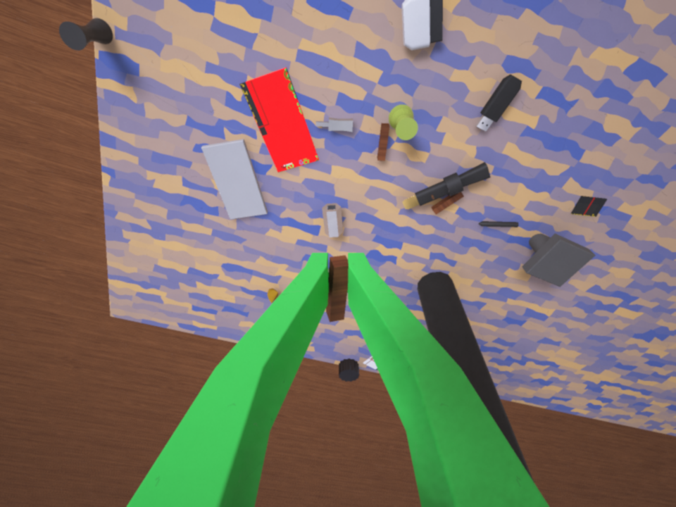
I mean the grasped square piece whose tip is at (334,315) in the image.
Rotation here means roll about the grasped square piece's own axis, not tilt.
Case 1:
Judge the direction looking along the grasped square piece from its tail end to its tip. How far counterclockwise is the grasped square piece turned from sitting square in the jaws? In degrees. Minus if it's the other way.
16
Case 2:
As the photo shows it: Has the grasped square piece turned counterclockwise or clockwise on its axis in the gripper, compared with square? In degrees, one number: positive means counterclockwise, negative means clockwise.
16
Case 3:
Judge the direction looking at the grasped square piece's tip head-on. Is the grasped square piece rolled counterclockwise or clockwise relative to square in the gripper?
clockwise
